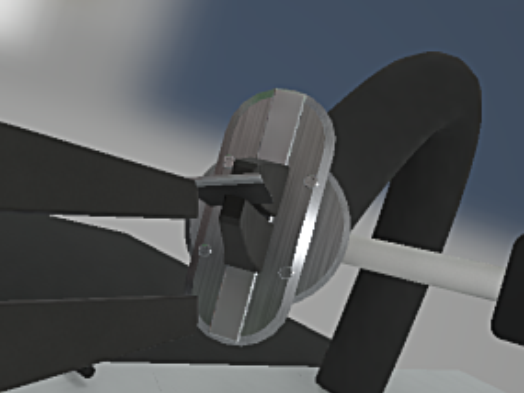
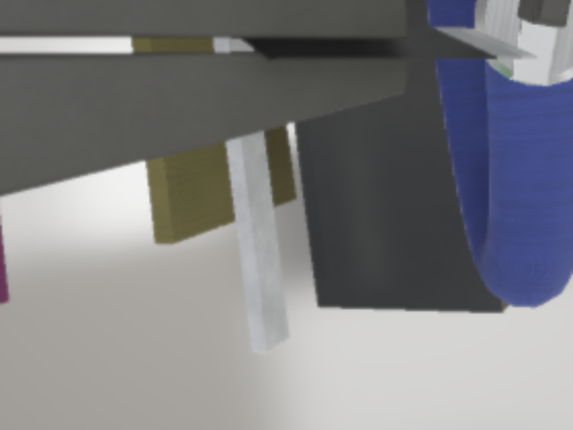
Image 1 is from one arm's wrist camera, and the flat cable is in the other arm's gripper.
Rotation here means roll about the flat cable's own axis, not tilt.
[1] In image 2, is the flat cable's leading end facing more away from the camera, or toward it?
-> Away

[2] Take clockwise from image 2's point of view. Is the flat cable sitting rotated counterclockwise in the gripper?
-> No

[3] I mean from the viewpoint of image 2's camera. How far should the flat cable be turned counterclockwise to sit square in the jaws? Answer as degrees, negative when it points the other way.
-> 16.9

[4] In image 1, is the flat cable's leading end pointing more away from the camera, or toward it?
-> Toward
